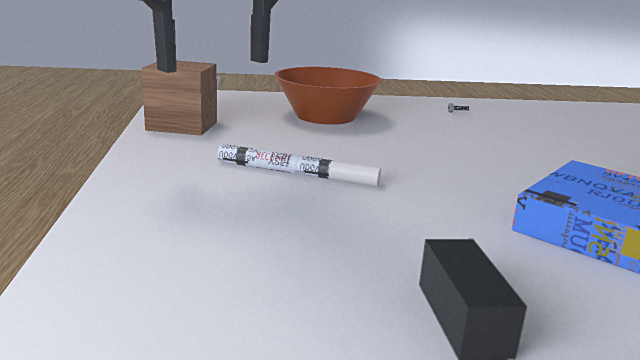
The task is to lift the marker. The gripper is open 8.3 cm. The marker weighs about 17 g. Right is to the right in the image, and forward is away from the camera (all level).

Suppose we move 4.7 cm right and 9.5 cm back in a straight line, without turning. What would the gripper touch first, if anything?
Nothing
